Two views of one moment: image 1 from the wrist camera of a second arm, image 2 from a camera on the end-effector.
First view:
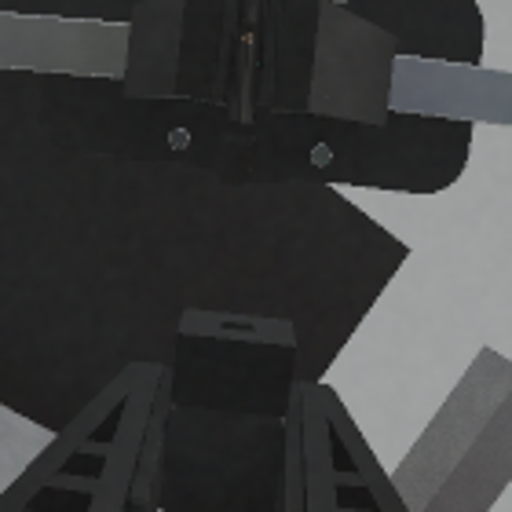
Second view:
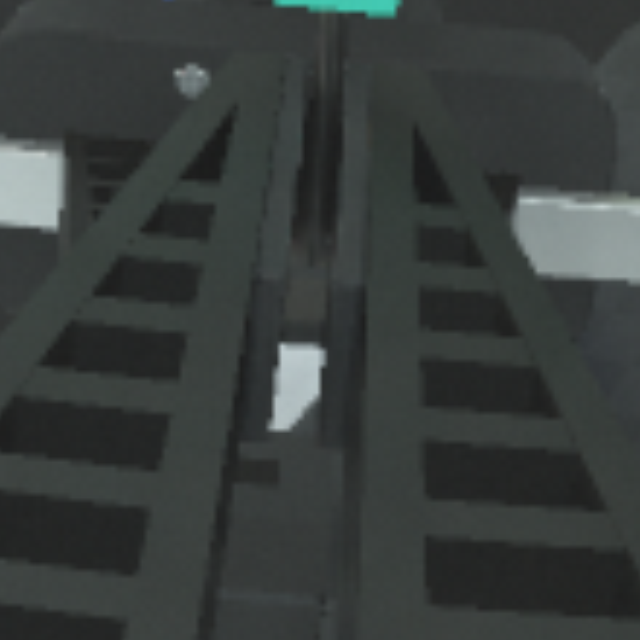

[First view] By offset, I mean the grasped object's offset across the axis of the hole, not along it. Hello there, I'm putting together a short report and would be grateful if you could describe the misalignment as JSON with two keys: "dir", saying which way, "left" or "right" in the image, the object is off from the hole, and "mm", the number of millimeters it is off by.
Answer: {"dir": "left", "mm": 2.7}
